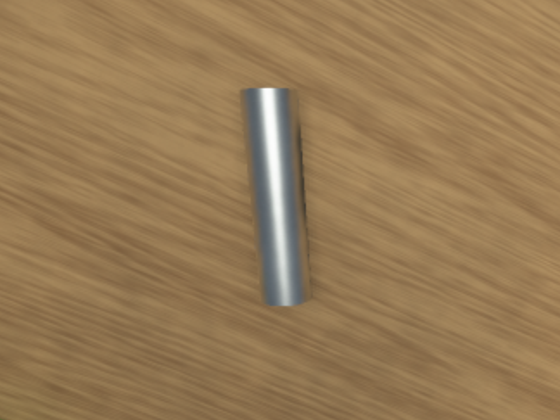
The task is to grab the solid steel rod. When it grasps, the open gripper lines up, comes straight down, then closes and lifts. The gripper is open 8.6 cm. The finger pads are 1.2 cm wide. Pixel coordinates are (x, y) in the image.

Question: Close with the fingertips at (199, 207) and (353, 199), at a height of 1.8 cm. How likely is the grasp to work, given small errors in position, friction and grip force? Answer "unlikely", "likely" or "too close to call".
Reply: too close to call
